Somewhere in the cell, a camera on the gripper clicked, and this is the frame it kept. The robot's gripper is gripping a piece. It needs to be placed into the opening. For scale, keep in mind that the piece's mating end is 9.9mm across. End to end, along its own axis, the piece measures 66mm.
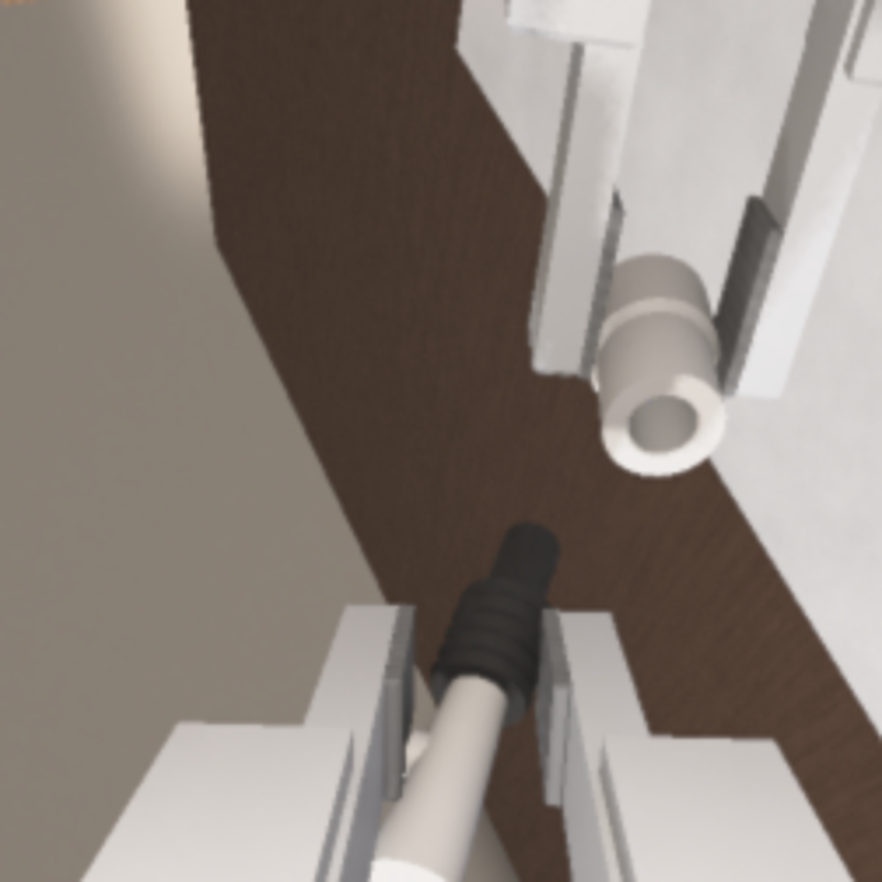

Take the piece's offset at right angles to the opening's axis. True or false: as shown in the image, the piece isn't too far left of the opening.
False
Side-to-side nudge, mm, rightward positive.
22.9 mm
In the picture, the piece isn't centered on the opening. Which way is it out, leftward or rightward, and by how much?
Leftward, 22.9 mm
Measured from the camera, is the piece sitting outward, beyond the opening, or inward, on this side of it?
Outward
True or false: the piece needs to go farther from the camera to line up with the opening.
False
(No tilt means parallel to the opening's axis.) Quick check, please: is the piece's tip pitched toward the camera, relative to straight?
No
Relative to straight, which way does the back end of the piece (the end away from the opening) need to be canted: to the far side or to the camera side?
Far side
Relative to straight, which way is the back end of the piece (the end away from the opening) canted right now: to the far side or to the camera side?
Camera side
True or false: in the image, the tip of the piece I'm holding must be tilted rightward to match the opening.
False
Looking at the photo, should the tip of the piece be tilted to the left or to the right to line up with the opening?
To the left.
